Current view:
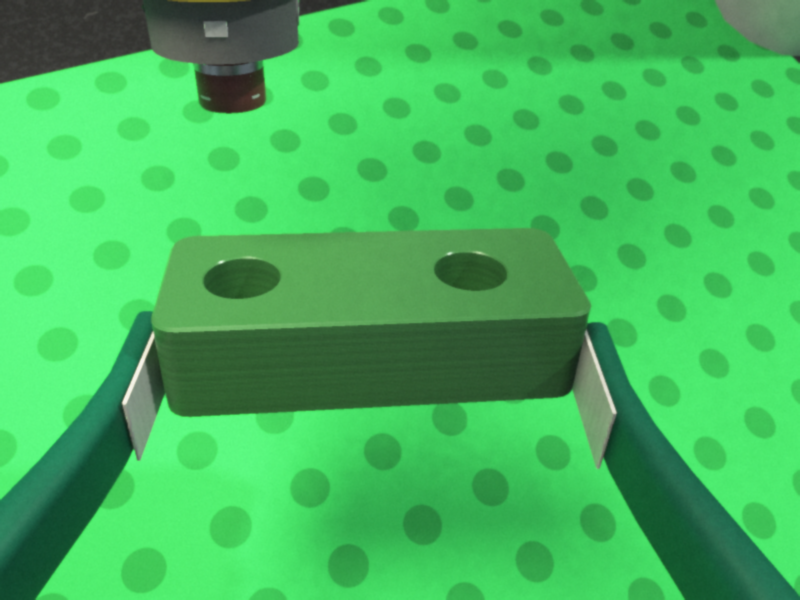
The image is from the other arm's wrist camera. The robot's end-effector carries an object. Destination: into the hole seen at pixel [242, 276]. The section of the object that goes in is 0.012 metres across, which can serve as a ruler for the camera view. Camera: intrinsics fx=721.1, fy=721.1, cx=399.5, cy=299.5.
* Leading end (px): [233, 103]
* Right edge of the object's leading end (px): [265, 101]
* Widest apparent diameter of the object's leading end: 64 px
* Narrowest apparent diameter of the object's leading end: 20 px
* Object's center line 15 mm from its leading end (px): [223, 15]
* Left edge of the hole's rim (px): [203, 280]
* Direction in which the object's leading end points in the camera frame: [-0.02, 0.83, 0.55]
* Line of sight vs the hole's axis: 58°
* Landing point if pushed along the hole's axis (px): [245, 228]
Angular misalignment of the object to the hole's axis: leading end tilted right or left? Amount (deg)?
Right, 1°
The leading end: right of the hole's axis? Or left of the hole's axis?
Right
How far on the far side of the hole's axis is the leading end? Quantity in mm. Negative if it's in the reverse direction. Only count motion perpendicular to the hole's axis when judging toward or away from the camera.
17.9
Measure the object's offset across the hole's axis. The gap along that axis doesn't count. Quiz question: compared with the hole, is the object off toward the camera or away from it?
Away from it
